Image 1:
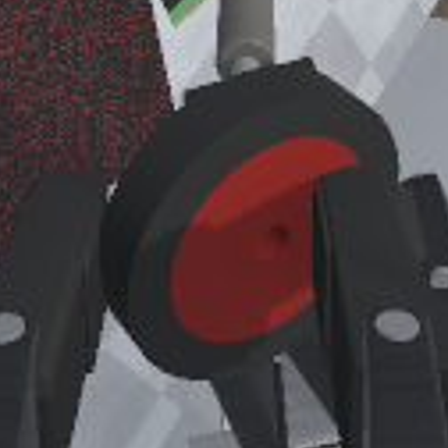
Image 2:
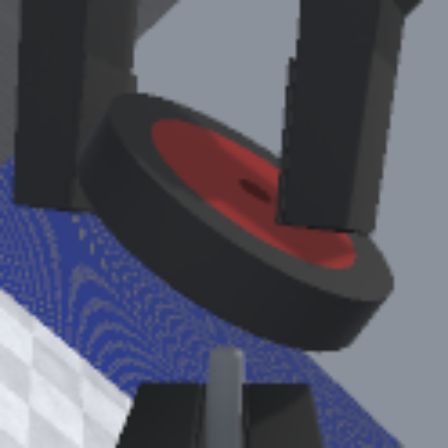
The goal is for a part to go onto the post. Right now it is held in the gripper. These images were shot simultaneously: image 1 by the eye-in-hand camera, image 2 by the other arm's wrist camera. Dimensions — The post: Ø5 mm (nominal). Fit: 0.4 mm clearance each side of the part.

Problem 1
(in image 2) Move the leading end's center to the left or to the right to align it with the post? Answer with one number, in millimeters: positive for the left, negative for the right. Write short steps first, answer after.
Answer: Leading end at [218, 243], post at [226, 349]
Gap along the axis ≈ 15.3 mm
Pushed straight on, it lands at [217, 346]
Its miss has a component of 8.6 px to the left
Scale that way ≈ 6.9 px/mm
Offset = 8.6 / 6.9 = 1.2 mm
So: -1.2

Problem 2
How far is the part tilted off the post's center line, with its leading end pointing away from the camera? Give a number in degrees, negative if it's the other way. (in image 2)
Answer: 13
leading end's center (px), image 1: [235, 204]
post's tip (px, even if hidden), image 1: [246, 146]
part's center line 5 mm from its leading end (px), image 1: [254, 223]
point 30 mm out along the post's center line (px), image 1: [246, 279]
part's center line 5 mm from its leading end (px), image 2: [237, 216]
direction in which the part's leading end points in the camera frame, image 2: [-0.55, 0.78, 0.30]
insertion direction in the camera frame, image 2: [-0.01, 0.99, 0.14]
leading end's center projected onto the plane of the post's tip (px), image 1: [236, 143]

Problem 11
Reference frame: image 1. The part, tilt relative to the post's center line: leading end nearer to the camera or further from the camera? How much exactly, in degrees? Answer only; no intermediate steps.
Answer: 0°
